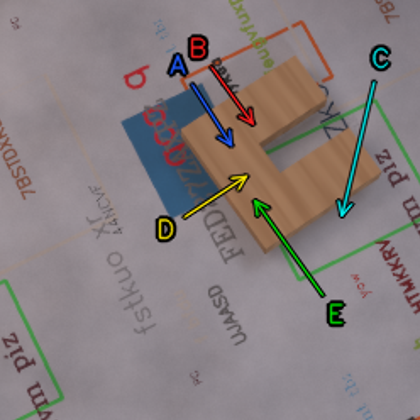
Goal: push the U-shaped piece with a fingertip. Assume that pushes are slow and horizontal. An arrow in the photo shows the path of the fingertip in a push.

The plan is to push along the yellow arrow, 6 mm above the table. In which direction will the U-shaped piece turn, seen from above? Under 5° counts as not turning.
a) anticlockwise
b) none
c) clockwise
b
